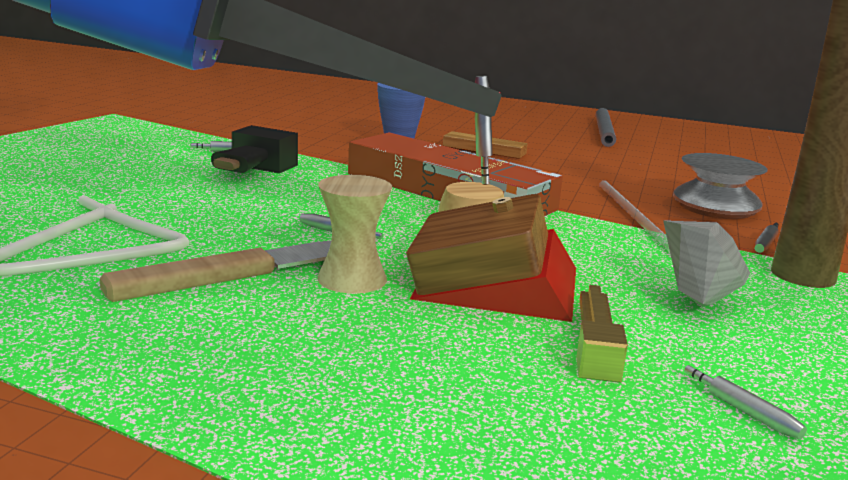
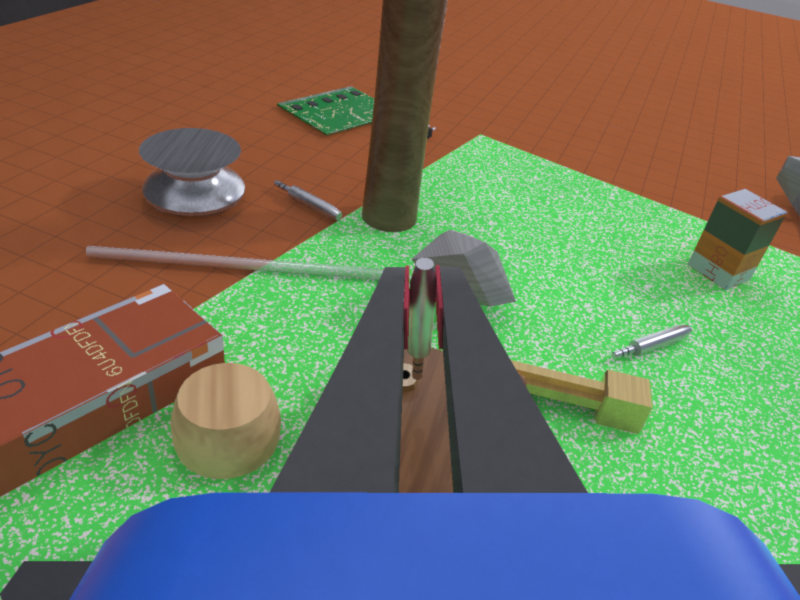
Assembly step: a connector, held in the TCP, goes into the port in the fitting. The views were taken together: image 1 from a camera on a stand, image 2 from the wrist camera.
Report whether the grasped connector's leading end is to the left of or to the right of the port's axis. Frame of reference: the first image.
Left
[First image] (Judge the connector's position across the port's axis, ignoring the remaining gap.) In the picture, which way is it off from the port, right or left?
left
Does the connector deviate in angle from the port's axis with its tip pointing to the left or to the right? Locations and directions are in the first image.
Left
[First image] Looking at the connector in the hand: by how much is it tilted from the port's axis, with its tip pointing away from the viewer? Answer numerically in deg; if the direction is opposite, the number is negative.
-1.0
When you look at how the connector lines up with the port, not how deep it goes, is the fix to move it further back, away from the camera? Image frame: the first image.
Yes
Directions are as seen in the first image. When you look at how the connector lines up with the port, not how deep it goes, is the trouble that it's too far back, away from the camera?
No
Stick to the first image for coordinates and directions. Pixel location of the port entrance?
x=501, y=200
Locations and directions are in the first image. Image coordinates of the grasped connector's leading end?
x=485, y=184
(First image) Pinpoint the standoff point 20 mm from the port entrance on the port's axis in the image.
x=492, y=160
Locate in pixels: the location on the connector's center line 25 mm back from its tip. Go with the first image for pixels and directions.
x=483, y=131
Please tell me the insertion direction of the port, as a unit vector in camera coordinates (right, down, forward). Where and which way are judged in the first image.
[0.25, 0.93, 0.29]
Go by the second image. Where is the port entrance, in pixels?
x=405, y=374
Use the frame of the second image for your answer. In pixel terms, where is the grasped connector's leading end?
x=417, y=376
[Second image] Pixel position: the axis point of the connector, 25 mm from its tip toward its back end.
x=420, y=325
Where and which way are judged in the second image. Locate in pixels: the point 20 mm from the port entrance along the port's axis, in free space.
x=406, y=346
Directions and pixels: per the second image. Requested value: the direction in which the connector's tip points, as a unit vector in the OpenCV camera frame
[-0.03, 0.70, 0.71]
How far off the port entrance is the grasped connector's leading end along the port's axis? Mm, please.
10.5 mm
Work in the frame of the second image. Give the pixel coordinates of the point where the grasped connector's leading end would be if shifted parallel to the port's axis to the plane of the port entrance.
x=416, y=391
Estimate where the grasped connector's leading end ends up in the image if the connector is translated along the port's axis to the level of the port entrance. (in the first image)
x=490, y=205
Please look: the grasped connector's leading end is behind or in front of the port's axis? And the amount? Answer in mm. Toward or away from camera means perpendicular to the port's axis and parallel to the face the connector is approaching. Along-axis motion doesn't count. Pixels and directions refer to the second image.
5.9 mm in front
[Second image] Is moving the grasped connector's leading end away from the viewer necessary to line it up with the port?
Yes
